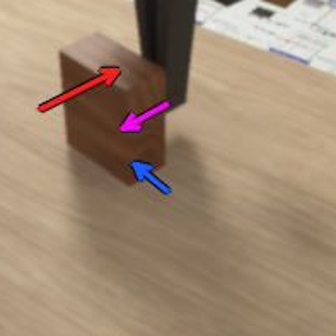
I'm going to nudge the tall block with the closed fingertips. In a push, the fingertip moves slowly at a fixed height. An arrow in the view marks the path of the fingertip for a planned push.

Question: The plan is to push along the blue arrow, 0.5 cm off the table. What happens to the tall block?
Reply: It slides along with almost no turn.
